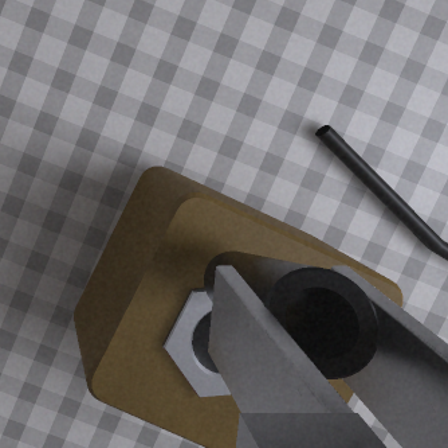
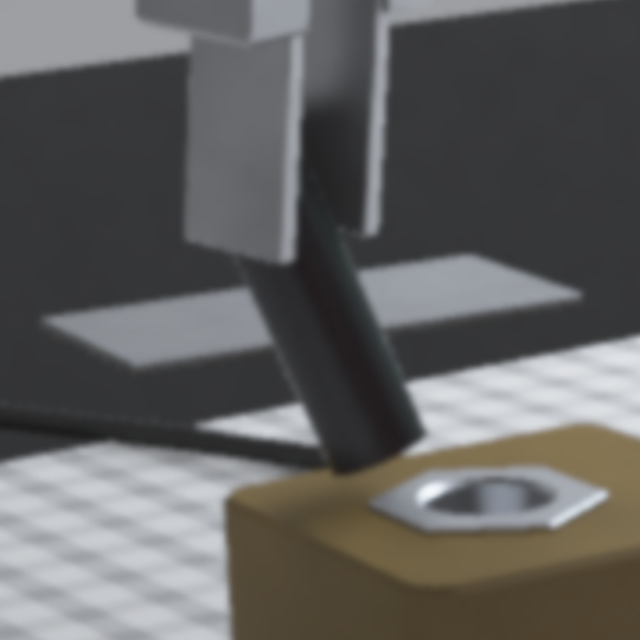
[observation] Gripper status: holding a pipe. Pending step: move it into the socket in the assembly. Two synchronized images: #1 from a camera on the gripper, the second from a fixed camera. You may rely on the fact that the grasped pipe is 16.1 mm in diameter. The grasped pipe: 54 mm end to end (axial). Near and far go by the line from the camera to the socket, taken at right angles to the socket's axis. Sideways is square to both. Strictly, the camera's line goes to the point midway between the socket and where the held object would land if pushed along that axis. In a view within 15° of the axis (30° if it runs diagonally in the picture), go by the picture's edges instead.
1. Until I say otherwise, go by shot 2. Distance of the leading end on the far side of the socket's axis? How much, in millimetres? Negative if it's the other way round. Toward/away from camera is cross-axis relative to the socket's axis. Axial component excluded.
10.4
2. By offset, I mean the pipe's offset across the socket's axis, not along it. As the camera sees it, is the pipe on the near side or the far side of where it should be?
the far side
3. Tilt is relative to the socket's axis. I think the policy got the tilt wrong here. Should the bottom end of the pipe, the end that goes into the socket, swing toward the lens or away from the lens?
away
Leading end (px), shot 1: (236, 282)
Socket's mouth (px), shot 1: (228, 342)
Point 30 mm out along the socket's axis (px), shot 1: (289, 422)
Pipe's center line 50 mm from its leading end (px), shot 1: (311, 317)
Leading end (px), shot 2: (379, 453)
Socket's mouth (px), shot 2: (488, 496)
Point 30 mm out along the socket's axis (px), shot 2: (481, 301)
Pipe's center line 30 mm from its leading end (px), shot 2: (300, 275)
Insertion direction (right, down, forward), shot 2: [0.04, 0.95, 0.31]
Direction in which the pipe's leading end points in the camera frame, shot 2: [0.40, 0.88, 0.26]
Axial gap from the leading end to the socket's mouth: 4.5 mm
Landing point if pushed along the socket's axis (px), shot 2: (381, 481)
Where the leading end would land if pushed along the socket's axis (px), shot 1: (228, 275)
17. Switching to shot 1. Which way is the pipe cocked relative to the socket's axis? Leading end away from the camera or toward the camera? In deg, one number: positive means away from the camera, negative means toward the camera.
21
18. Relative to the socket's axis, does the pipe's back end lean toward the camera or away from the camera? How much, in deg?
Toward, 21 degrees
